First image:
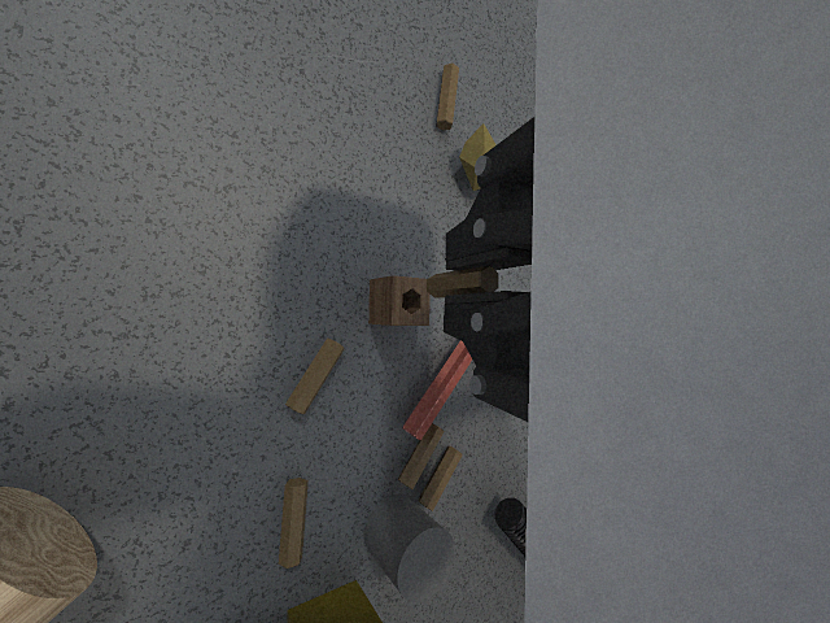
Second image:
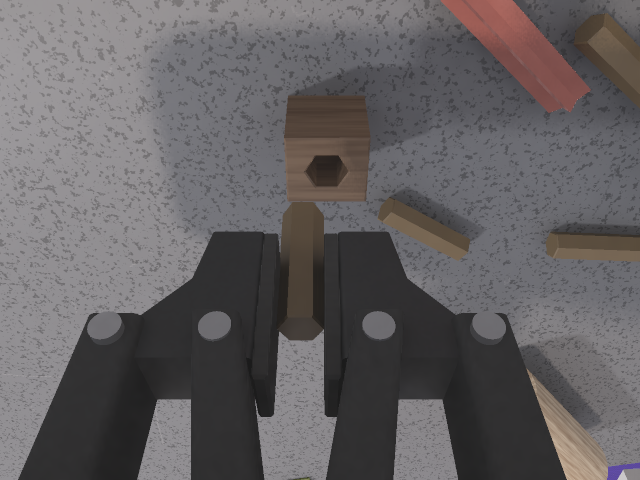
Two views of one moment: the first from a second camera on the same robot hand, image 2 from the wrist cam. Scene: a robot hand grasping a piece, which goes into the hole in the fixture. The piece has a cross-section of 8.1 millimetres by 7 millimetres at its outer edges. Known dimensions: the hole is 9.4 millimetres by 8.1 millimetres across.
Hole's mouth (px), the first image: (412, 301)
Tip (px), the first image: (435, 286)
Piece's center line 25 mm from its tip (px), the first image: (484, 280)
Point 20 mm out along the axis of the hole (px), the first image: (445, 300)
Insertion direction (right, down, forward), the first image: [-0.55, -0.01, 0.84]
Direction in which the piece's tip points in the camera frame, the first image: [-0.49, -0.01, 0.87]
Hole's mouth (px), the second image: (327, 172)
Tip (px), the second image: (303, 214)
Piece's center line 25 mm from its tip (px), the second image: (300, 318)
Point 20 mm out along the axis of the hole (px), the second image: (328, 232)
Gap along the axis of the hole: 14.2 mm
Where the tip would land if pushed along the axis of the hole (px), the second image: (304, 172)
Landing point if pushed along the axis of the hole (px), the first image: (412, 288)
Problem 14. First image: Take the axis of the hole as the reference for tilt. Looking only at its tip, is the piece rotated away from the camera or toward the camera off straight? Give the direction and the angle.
Away from the camera, 4°
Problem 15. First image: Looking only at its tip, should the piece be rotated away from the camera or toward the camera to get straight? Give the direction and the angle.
Toward the camera, 4°
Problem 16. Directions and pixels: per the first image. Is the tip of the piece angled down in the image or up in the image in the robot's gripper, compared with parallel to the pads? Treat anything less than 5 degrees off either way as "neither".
neither
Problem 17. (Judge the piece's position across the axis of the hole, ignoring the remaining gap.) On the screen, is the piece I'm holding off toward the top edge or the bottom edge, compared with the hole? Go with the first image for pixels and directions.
top
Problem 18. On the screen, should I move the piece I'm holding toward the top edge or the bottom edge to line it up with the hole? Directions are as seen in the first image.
bottom
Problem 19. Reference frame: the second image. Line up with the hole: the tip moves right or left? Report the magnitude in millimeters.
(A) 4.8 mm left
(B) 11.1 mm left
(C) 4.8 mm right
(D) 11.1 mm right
C
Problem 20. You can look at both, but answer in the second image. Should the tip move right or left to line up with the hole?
Right
